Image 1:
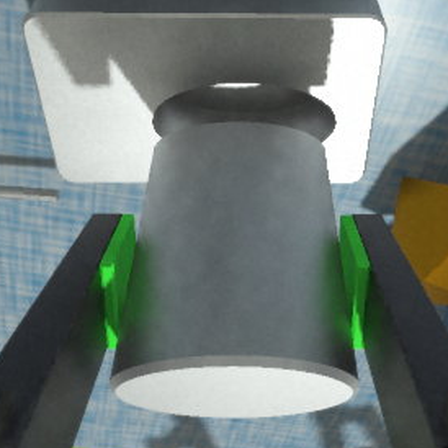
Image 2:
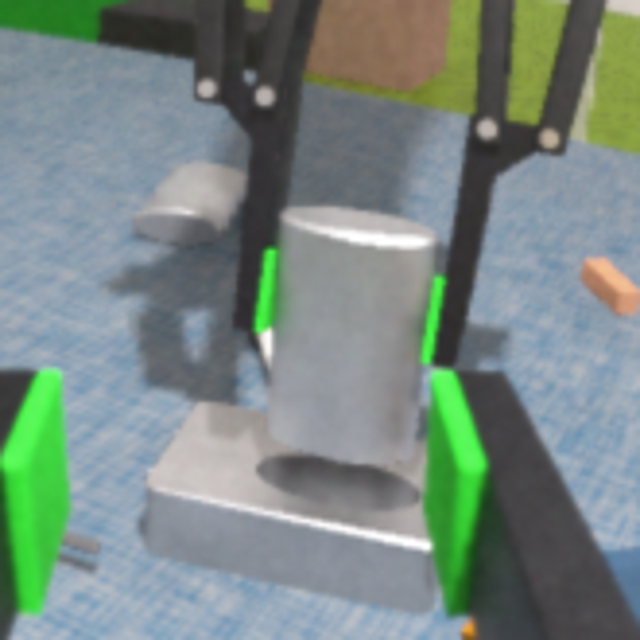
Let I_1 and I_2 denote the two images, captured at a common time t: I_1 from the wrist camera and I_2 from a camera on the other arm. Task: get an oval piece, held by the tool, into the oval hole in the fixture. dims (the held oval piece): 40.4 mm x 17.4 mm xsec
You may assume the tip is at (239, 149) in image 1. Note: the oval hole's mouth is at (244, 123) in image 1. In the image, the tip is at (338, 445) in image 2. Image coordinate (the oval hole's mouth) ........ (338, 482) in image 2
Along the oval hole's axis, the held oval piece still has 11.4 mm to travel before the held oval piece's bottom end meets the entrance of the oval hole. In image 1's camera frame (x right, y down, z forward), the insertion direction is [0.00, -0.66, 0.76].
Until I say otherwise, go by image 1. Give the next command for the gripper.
It's lined up and straight, so slide it straight in.

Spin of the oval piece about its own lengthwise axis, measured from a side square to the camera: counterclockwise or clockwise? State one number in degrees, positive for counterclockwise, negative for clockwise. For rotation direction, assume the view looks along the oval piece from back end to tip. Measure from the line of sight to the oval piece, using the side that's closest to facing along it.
1

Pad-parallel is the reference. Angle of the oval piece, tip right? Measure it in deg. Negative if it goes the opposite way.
0
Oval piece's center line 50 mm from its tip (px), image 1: (235, 320)
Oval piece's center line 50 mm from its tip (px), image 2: (354, 275)
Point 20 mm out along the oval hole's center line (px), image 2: (344, 419)
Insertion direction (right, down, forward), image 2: [-0.06, 0.88, 0.46]
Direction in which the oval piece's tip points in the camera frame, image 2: [-0.06, 0.88, 0.47]
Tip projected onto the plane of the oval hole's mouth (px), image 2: (334, 480)
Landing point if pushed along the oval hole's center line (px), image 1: (240, 121)

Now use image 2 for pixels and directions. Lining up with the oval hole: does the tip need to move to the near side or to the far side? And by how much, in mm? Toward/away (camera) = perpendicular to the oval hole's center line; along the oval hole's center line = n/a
Near side, 0.5 mm

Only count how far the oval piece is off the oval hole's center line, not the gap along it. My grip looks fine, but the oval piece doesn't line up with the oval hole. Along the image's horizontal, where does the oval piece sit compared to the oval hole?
To the left of it.

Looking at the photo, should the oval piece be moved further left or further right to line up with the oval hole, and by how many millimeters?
Further right, 0.9 mm
